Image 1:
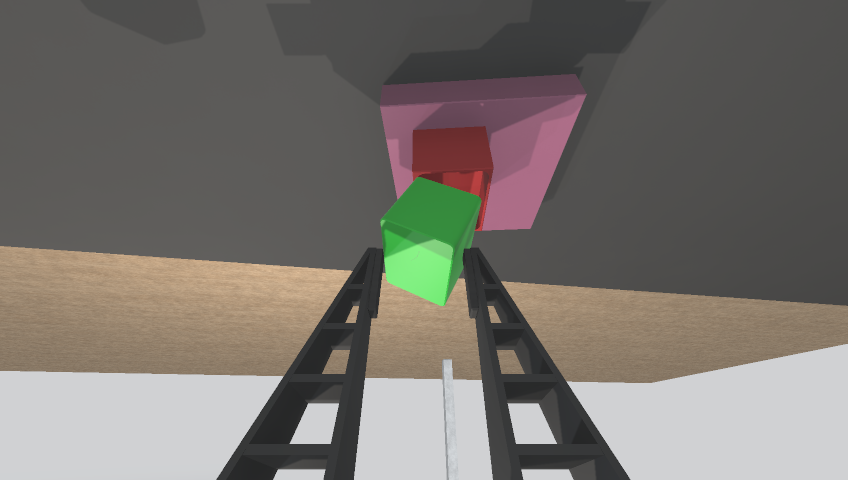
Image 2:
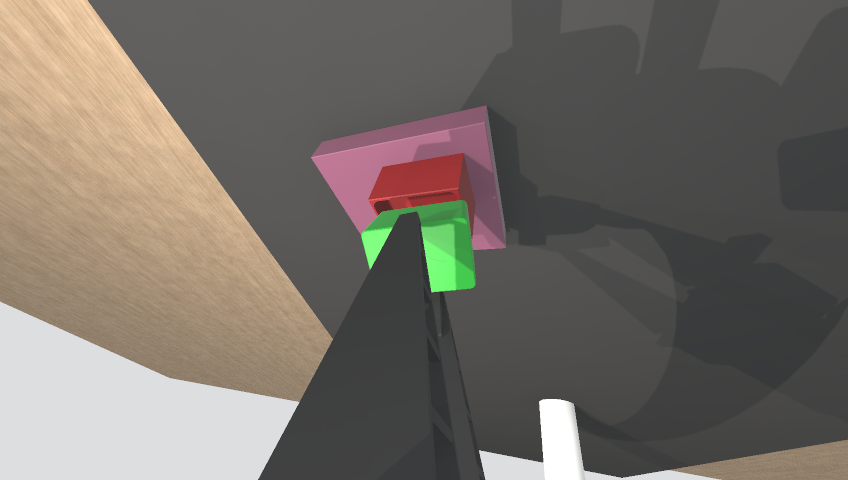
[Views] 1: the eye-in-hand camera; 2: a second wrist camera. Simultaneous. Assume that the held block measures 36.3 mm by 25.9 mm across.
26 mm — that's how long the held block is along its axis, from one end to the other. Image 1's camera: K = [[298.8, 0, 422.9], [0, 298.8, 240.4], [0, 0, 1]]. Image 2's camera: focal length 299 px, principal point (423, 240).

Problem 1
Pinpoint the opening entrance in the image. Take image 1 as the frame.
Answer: (451, 205)

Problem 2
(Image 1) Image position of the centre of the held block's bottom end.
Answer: (443, 221)

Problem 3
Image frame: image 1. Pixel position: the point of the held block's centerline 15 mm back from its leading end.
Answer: (427, 246)

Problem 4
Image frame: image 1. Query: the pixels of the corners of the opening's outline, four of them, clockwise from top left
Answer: (415, 174), (490, 170), (479, 229), (421, 232)

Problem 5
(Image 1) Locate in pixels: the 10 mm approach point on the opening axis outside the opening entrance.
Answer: (452, 223)

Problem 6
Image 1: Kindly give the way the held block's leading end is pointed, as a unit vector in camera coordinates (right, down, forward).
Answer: [0.44, -0.66, 0.61]

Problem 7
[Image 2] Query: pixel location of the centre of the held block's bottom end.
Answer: (427, 235)

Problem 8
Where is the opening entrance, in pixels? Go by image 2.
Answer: (421, 220)

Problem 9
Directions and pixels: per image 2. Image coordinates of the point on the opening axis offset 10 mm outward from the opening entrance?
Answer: (417, 236)

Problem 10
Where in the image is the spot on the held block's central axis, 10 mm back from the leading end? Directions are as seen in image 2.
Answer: (424, 243)

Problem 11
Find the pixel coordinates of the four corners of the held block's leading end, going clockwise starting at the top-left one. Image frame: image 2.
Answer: (379, 211), (466, 199), (474, 258), (392, 267)

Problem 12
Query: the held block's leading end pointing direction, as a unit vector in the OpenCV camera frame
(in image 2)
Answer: [0.12, -0.35, 0.93]

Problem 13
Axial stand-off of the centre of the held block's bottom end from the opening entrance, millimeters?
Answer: 14 mm

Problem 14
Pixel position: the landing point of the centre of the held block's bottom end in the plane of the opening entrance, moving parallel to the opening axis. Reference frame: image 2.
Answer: (432, 212)

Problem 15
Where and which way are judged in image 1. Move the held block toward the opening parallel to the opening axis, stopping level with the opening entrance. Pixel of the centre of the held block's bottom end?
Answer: (442, 196)

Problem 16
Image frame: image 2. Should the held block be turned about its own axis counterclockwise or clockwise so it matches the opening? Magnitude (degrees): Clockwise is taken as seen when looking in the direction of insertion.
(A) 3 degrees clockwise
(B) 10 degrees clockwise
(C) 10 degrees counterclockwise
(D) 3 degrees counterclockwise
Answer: D

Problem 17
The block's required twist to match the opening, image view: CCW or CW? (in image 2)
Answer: CCW

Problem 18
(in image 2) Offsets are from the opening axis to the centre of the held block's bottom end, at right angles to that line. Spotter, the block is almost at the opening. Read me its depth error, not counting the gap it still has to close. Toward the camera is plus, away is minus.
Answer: +6 mm

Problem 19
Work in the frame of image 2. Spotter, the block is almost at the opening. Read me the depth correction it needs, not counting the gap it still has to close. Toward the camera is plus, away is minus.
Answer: -6 mm

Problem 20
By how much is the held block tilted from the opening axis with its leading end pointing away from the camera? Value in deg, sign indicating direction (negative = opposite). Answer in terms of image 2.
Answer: 28
